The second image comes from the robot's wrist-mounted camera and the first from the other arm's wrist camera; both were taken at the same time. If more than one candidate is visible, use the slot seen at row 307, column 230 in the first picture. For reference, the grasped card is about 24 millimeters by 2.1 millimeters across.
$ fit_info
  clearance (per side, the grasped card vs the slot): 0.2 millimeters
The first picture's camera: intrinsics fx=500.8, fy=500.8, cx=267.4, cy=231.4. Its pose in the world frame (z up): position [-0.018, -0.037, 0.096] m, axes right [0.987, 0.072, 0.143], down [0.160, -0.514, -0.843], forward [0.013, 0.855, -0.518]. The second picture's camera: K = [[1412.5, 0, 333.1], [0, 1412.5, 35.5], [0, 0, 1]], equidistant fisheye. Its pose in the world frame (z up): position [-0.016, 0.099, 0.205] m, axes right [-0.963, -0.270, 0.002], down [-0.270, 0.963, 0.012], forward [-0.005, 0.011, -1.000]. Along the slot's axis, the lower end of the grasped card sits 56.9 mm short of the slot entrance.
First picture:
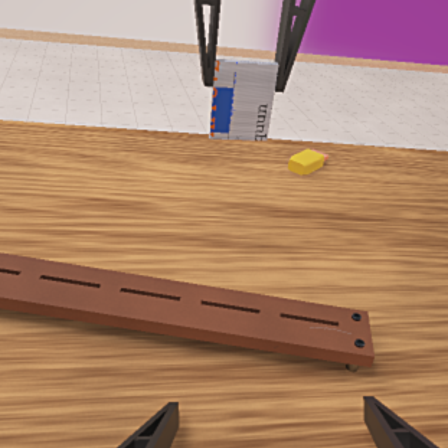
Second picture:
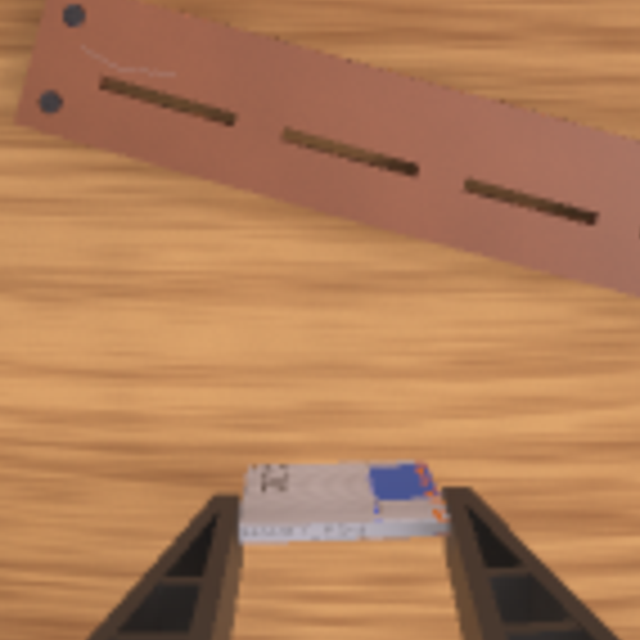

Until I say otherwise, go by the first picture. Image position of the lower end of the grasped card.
(238, 139)
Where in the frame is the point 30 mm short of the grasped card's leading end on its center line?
(246, 66)
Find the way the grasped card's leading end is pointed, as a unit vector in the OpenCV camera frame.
[-0.14, 0.79, 0.60]
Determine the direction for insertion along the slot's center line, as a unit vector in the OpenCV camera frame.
[-0.14, 0.84, 0.52]
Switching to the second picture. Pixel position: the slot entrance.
(350, 152)
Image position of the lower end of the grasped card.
(336, 470)
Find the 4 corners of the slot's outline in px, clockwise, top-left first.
(283, 126), (420, 164), (416, 178), (280, 140)
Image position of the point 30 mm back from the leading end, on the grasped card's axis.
(343, 527)
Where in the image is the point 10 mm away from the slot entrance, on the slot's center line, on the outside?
(351, 158)
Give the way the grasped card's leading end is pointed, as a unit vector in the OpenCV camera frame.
[-0.03, 0.08, 1.00]
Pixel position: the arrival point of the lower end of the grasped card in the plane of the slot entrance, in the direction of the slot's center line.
(335, 368)
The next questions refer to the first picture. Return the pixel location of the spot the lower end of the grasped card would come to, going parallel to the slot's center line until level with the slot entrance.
(224, 253)
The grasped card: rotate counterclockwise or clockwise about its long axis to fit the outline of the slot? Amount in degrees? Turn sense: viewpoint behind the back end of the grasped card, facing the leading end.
Clockwise, 17°
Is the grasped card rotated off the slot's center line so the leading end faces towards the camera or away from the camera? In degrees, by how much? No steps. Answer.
Away, 6°
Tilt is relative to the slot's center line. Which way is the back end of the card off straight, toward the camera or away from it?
Toward the camera, by 6°.
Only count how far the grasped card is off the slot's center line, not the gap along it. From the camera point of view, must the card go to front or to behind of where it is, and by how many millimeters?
To front, 38 mm
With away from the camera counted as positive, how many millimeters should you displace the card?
-38 mm
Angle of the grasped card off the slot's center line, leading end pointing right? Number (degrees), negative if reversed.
0
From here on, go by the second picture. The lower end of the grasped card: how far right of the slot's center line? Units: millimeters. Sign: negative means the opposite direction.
-3
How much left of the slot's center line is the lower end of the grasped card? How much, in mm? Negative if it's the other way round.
3
